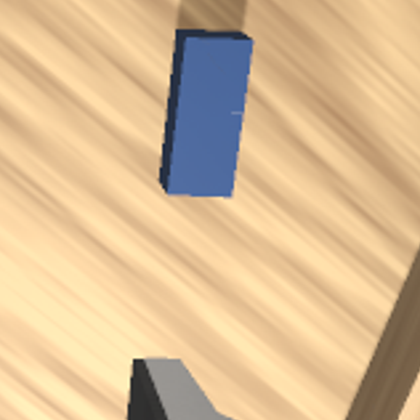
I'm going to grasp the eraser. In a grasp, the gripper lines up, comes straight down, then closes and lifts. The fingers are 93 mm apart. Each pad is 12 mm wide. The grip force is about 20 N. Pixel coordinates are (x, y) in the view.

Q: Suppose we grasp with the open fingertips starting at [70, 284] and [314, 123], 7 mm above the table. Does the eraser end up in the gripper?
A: No
